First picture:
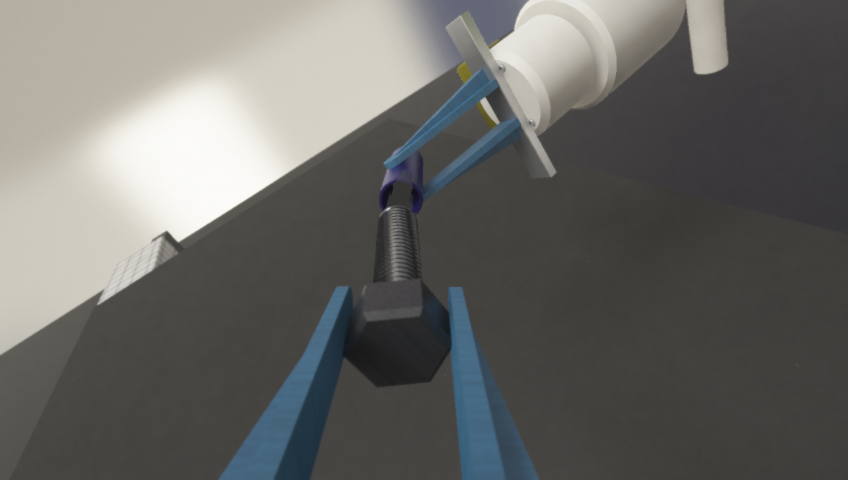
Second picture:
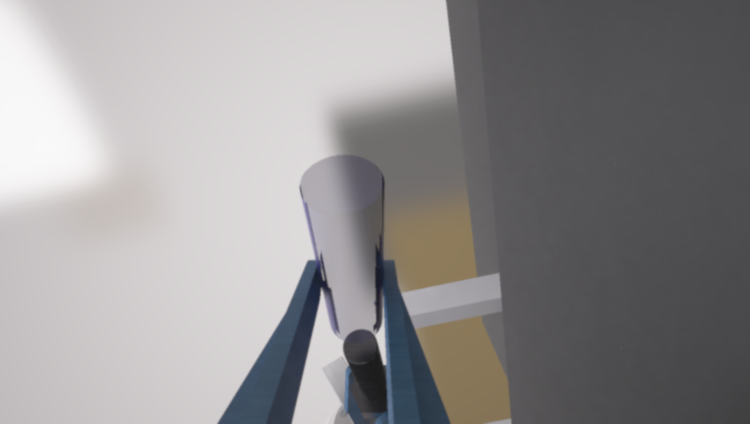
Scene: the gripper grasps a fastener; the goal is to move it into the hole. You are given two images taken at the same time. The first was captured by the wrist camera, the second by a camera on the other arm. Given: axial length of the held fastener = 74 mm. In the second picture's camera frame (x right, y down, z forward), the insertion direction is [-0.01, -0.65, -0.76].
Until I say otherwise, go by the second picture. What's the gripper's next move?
Swing the fastener's back end 6° to the left, pivoting on its tip. Then push it straight in.
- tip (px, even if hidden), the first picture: (397, 222)
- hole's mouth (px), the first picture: (400, 200)
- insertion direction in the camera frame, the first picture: [0.01, -0.39, 0.92]
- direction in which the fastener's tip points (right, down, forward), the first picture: [-0.05, -0.47, 0.88]
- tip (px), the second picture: (359, 345)
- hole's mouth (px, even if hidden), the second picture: (356, 317)
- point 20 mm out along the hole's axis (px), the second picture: (358, 338)
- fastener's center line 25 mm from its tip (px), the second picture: (367, 365)
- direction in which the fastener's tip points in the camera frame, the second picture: [-0.11, -0.65, -0.75]
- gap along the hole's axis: 27.4 mm
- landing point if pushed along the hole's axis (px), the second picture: (357, 317)
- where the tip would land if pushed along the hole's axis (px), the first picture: (401, 201)
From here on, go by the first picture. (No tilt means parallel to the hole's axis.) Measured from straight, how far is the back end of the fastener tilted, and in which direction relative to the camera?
4°, away from the camera
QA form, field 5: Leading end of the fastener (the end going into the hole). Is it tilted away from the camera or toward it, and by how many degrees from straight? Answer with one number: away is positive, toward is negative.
-4°
